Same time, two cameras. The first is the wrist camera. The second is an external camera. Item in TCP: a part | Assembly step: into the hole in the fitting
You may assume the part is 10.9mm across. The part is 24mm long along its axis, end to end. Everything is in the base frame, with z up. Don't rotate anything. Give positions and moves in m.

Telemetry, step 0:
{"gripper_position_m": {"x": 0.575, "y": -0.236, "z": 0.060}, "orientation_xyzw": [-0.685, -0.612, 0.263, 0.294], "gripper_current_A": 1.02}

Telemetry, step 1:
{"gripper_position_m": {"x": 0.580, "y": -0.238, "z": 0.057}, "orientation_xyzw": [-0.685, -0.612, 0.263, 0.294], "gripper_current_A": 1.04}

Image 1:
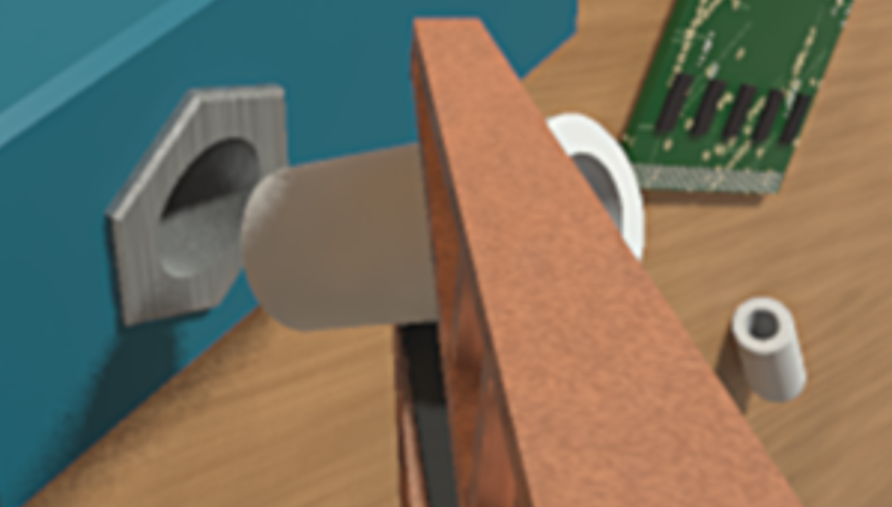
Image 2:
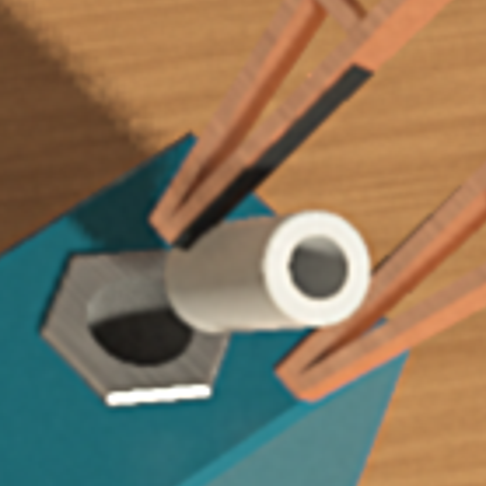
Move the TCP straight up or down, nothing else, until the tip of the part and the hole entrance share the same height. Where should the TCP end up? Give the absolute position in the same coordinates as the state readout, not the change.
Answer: {"x": 0.580, "y": -0.238, "z": 0.045}
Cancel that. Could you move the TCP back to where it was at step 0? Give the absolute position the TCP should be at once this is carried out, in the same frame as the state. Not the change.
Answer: {"x": 0.575, "y": -0.236, "z": 0.060}
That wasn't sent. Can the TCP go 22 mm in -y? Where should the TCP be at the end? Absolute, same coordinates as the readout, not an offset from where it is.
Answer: {"x": 0.580, "y": -0.260, "z": 0.057}
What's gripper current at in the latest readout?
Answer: 1.04 A
